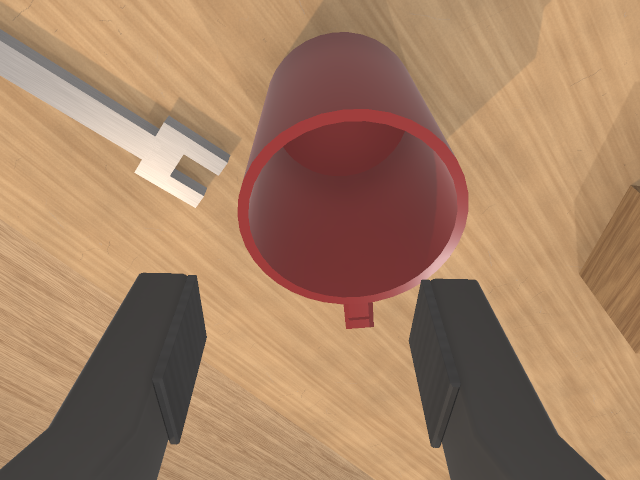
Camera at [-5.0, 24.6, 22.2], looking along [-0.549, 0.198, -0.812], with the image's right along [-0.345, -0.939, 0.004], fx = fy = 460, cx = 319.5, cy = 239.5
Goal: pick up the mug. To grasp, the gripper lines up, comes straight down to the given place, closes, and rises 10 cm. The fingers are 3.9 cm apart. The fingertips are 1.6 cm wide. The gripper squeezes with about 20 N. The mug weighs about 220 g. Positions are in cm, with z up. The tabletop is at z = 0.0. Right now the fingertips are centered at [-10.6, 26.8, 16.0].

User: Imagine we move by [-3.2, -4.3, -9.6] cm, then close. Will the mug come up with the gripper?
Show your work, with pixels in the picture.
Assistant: Open fingertips: [398, 154] and [502, 156]
Their height above the table: 6.4 cm
Way in: clear.
The fingers overlap it by 3.4 cm from their tips.
Width at the pads: 0.5 cm
Once gripped, the pads press on it head-on.
Weight: about 220 g
Center of mass: [345, 162], 3.6 cm horizontally from the middle of where it's gripped
The pads can hold that.
Answer: Yes.
